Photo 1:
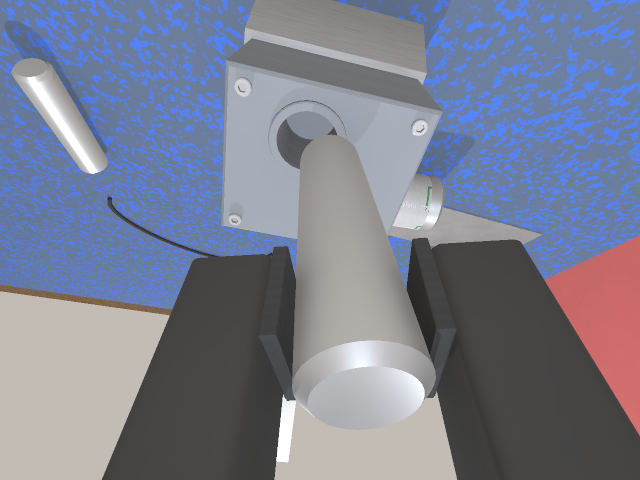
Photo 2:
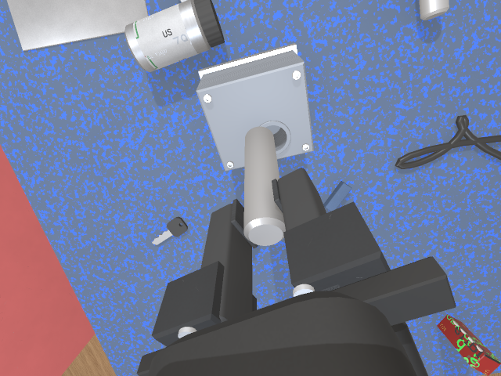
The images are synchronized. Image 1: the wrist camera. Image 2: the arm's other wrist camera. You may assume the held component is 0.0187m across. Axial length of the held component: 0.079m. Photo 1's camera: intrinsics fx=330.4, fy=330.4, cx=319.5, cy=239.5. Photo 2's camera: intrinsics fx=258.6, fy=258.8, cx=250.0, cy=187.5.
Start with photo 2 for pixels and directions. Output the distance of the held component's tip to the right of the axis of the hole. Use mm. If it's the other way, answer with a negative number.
-8
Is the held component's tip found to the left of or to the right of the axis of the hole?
Left
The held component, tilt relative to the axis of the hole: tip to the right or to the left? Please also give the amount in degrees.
Right, 3°
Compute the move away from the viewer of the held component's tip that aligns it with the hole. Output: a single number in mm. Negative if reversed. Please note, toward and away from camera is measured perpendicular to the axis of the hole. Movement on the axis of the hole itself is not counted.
4
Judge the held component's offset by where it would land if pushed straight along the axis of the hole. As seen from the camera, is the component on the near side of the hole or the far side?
near
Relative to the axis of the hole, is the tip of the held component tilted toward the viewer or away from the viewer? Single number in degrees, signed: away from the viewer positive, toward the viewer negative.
-5
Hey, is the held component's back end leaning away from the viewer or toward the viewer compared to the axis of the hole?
Away
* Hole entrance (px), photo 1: (307, 142)
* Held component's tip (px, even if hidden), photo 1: (329, 161)
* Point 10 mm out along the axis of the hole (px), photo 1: (305, 156)
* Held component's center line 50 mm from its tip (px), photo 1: (344, 259)
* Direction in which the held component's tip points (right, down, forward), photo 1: [-0.03, -0.58, 0.82]
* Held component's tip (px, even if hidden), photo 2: (259, 137)
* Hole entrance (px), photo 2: (272, 139)
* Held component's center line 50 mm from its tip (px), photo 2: (262, 189)
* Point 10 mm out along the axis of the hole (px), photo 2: (274, 146)
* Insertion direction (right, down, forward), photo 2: [-0.04, -0.60, 0.80]
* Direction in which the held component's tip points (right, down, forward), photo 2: [-0.01, -0.67, 0.74]
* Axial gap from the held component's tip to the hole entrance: 2 mm
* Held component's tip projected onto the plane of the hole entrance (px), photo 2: (259, 136)
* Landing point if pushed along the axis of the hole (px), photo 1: (329, 159)
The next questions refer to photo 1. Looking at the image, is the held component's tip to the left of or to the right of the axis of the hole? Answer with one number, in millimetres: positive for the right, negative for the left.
8
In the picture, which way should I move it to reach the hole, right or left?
left
